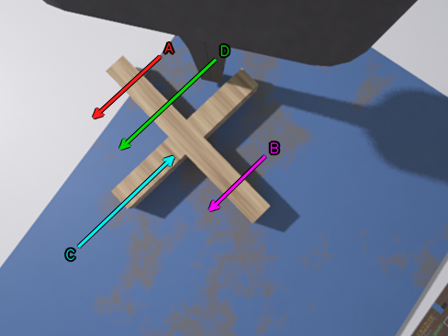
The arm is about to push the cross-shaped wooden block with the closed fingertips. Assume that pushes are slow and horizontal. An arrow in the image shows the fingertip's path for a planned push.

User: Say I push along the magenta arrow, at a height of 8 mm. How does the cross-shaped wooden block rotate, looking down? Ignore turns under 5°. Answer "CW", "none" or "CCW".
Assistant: CW
